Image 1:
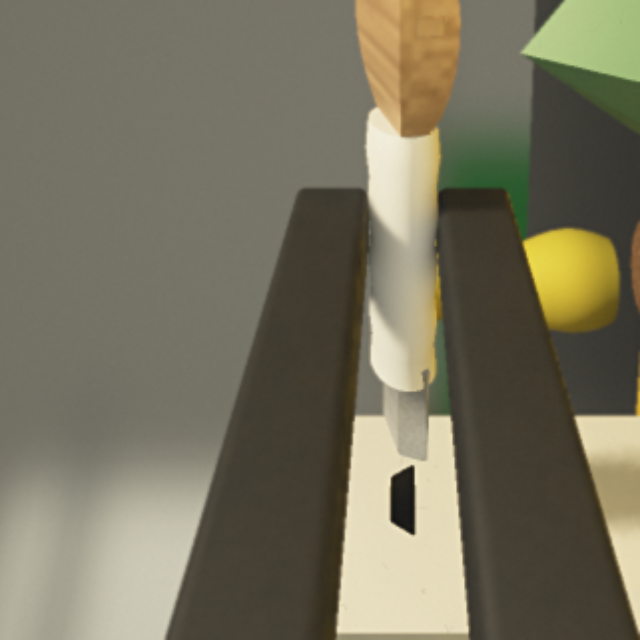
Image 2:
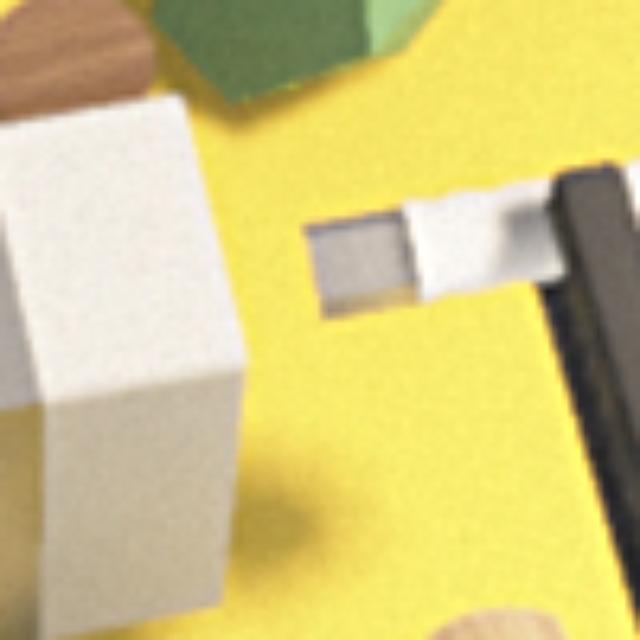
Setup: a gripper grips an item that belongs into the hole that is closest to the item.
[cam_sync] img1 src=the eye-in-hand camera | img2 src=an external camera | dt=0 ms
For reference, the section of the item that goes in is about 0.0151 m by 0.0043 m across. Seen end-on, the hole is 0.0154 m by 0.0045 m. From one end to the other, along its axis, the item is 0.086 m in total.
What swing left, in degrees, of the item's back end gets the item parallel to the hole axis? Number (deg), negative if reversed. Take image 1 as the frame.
0
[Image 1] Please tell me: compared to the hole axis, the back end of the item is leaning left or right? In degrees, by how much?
0°
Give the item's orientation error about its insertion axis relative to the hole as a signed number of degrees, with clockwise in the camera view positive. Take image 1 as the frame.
-16°
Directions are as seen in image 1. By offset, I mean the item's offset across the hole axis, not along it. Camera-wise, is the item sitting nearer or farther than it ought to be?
nearer
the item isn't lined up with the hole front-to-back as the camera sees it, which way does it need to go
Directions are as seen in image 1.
back, away from the camera
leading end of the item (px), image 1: (402, 432)
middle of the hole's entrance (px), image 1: (402, 498)
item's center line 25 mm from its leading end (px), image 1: (402, 307)
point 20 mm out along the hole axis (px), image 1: (402, 409)
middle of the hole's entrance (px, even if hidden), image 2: (203, 284)
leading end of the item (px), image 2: (312, 271)
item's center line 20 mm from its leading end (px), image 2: (444, 247)
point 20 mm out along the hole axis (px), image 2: (335, 260)
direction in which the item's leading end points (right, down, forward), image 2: [-0.98, 0.17, -0.09]
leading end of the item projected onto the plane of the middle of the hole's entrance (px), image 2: (204, 290)
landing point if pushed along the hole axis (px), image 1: (402, 503)
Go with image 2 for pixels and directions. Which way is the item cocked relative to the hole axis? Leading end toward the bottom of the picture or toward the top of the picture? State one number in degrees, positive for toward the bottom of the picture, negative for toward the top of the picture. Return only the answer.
0
